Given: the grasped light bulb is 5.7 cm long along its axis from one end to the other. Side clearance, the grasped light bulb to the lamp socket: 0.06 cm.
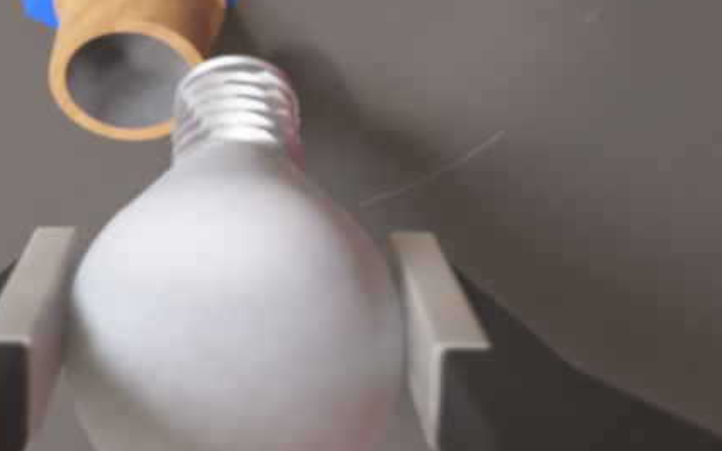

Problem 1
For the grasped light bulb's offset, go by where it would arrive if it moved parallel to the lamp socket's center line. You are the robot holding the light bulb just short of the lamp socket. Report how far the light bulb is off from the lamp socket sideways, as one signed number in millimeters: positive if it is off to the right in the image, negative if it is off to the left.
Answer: +15 mm

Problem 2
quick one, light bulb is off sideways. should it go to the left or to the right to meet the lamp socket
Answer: to the left
